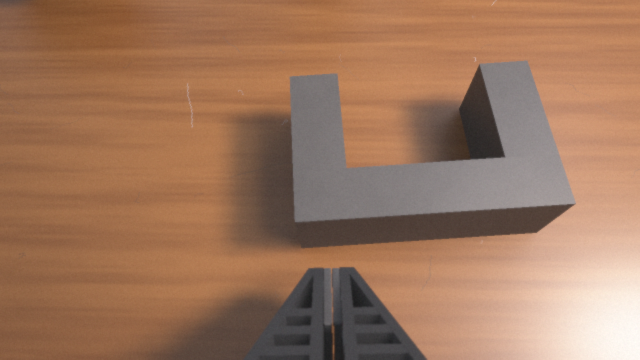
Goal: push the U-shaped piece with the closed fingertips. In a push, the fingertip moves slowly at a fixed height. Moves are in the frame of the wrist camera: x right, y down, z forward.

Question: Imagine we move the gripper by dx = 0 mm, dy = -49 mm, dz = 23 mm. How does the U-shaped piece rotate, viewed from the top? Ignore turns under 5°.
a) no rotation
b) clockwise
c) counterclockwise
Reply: b

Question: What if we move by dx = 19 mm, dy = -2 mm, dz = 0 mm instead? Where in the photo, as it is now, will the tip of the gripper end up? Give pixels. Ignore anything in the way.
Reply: (392, 281)

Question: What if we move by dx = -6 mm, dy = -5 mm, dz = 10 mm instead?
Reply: (311, 264)

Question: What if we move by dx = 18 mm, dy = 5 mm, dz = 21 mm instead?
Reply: (381, 286)

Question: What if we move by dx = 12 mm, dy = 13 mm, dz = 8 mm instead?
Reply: (367, 319)
